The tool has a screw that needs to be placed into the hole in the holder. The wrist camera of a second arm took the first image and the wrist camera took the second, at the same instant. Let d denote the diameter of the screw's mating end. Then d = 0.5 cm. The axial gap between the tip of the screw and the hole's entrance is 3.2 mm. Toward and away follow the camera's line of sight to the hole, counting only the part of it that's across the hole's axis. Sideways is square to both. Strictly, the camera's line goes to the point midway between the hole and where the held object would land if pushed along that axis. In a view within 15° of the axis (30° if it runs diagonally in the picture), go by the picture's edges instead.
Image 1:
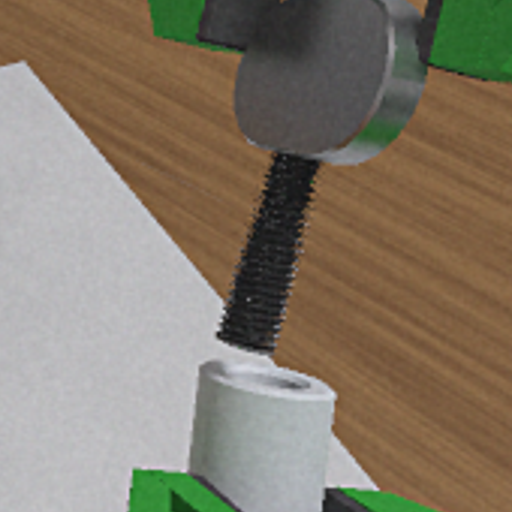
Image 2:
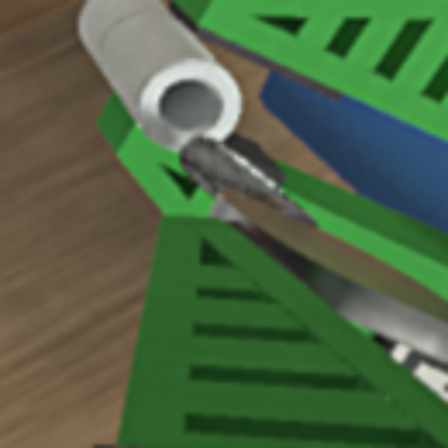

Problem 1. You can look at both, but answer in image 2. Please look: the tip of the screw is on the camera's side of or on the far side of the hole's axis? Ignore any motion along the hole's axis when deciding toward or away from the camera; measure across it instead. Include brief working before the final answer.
Image 2: tip at (201, 156), hole at (188, 107)
Image 1: tip at (244, 346), hole at (265, 376)
Let g be the gap along the axis, d the offset away from image 2's camera, and s the offset to the right in image 2
s ≈ -2.1 mm
In image 2 it looks 4.7 mm out along the axis: 0.52 g + 0.86 d + 0.01 s = 4.7
In image 1 it looks 2.3 mm out along the axis: 0.97 g - 0.23 d + 0.01 s = 2.3
Solving: g = 3.2 mm, d = 3.5 mm
So: Far side
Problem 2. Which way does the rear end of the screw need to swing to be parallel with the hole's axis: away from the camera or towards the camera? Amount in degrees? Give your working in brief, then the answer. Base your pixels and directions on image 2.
Tip at (201, 156)
30 mm back along its center line: (370, 300)
If it were straight, that would be at (337, 339)
The difference has a component of 16.2 px towards the camera
At about 11.55 px/mm, that's 16.2 / 11.55 = 1.4 mm
Its rear end leans asin(1.4 / 30) = 3° that way, so its tip points away from the camera
So: 3° away
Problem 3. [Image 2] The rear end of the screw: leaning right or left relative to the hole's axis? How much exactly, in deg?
7° right
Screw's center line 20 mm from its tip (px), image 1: (303, 134)
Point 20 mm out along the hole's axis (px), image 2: (266, 206)
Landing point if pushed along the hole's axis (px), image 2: (190, 142)
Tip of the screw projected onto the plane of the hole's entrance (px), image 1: (240, 380)
